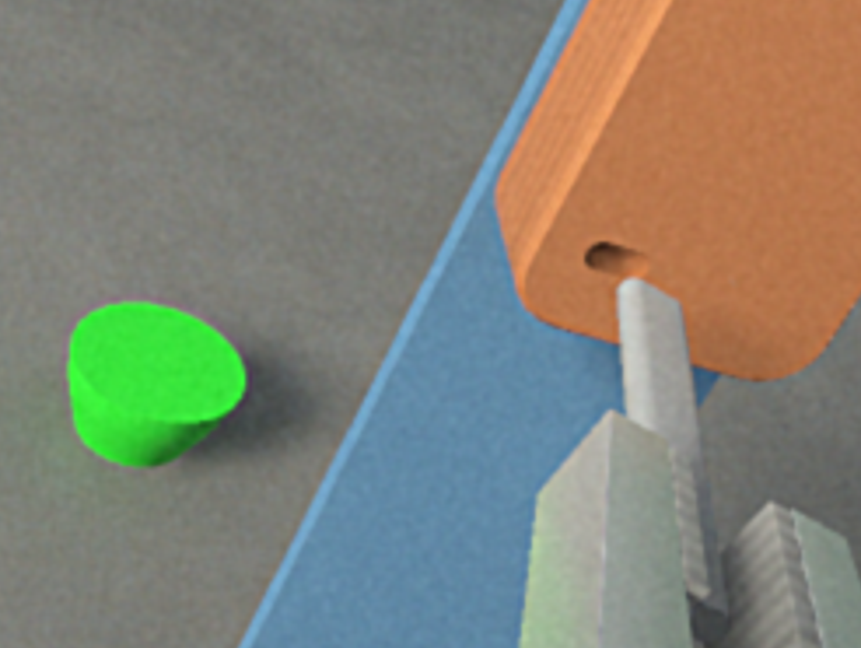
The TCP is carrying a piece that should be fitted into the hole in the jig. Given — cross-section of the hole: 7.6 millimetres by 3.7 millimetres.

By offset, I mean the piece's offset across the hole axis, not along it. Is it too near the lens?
Yes
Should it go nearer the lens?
No
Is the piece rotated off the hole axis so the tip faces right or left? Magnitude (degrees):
8.3 deg right
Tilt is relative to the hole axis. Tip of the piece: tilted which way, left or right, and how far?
8.3° to the right
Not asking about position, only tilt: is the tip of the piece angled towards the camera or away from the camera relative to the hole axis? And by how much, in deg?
7.1 deg away
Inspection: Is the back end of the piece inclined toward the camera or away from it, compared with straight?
The back end is inclined 7.1° toward the camera.
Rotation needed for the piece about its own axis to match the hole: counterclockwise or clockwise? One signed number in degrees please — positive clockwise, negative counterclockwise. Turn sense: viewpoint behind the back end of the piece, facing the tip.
-8.6
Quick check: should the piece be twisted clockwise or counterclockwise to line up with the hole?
counterclockwise
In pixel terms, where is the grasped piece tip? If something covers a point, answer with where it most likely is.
(649, 301)
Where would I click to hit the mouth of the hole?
(617, 261)
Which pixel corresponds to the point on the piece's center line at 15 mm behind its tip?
(660, 396)
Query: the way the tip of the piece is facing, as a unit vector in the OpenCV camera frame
[0.00, -0.43, 0.90]
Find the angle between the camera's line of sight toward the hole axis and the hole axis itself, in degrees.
37.7
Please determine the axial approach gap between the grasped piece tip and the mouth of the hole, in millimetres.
13.5
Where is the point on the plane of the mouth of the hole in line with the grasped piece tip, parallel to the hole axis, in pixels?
(619, 224)
